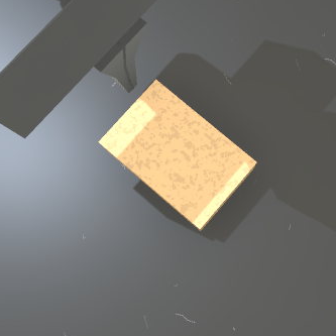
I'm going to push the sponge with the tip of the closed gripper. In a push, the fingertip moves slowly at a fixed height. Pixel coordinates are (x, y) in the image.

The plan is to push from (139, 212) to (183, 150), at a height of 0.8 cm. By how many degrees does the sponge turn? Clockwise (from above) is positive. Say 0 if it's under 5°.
0

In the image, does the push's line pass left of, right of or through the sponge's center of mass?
Through it
